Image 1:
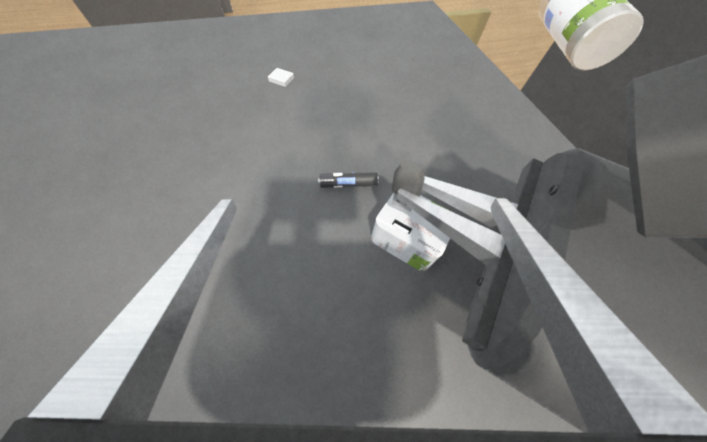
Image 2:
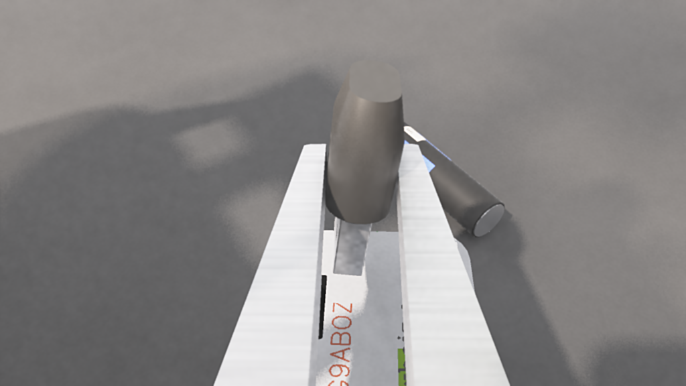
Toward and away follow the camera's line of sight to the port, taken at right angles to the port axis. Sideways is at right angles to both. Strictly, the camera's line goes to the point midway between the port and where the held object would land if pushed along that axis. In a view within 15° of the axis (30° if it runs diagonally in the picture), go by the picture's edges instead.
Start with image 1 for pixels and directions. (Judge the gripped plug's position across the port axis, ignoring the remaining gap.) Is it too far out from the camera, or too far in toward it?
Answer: Too far out from the camera, 6.6 mm.
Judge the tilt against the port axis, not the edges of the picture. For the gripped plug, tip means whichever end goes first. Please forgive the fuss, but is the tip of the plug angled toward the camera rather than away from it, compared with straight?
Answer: Yes
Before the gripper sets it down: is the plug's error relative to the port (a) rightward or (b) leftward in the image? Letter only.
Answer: b
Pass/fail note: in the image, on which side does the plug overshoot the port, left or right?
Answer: Left
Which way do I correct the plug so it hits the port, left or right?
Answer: right
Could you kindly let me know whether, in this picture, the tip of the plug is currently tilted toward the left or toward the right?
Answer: The tip is tilted toward the right.
